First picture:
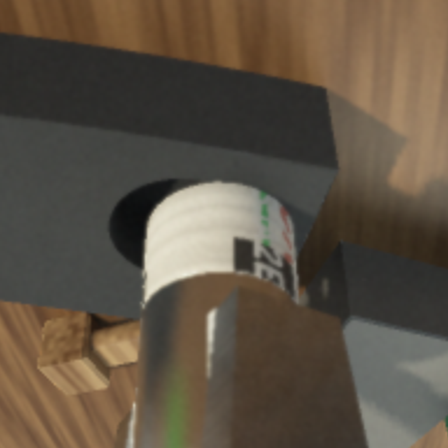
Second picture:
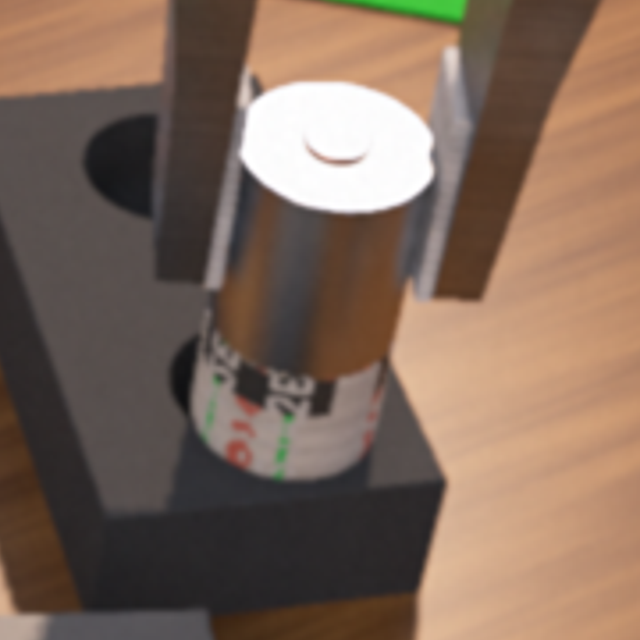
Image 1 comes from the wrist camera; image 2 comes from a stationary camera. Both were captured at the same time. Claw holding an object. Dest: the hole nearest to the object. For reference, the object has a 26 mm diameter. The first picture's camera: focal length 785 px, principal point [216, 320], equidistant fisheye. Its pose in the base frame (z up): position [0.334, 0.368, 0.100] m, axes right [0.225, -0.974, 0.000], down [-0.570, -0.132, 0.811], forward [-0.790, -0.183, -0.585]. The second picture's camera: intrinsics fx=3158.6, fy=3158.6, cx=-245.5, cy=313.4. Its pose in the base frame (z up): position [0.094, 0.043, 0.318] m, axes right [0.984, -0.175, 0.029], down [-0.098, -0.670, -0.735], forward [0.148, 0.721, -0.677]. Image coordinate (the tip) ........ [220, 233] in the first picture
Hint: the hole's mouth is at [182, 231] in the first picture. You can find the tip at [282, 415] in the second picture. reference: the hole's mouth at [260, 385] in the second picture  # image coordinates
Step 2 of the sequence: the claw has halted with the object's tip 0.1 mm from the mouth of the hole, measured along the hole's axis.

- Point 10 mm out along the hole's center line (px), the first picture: [180, 274]
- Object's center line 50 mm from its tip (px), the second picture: [336, 143]
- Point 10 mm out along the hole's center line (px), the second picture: [270, 334]
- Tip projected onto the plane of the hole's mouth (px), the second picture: [282, 416]
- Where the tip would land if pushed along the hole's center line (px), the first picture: [220, 232]
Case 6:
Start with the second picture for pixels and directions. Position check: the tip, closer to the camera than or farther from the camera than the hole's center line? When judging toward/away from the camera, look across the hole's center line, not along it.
Closer
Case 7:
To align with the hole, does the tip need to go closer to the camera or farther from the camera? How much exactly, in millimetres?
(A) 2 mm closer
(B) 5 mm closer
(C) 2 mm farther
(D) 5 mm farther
D
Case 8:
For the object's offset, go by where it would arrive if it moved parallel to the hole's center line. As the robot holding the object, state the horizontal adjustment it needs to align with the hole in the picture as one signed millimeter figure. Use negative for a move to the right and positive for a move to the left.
+4 mm
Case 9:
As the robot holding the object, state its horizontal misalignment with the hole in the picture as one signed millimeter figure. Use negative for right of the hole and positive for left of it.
-4 mm
